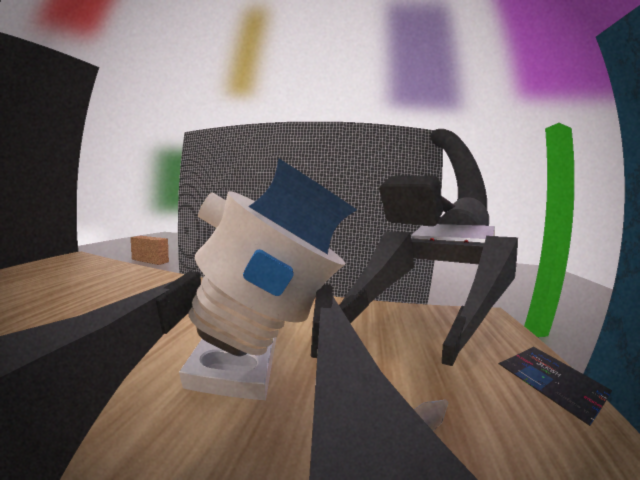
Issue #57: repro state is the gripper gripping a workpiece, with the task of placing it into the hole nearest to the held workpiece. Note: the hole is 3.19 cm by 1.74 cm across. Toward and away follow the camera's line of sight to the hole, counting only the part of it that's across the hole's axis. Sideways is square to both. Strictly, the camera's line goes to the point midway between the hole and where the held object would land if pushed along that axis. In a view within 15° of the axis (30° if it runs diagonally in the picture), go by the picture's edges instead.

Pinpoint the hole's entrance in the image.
(228, 360)
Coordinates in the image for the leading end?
(221, 340)
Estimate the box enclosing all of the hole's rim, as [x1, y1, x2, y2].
[201, 350, 256, 370]
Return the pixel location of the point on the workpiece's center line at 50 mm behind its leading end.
(269, 257)
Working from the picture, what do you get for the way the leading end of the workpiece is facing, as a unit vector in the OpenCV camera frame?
[-0.55, 0.83, 0.12]
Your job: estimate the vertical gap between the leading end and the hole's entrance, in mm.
17.1 mm
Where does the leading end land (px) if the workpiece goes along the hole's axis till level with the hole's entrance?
(225, 367)
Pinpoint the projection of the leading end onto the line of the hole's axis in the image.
(225, 333)
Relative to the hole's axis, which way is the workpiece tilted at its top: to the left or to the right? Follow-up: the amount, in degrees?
right, 26.8°
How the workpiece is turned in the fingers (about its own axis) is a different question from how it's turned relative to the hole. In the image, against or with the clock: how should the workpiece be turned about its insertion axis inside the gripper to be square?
with the clock
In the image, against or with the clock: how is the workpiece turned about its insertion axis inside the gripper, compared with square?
against the clock
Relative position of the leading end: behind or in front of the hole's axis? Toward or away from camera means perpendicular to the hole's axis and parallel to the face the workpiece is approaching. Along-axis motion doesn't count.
in front
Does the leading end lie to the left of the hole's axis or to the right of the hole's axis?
left
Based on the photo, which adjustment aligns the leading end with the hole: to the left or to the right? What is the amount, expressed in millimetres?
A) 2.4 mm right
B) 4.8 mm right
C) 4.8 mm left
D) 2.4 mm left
A
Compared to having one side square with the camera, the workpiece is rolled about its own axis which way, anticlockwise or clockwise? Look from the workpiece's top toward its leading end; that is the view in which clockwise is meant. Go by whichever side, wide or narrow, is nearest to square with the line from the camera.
anticlockwise
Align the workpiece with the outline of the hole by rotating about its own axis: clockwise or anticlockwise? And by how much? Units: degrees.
clockwise, 6.4°
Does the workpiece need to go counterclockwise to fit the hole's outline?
No
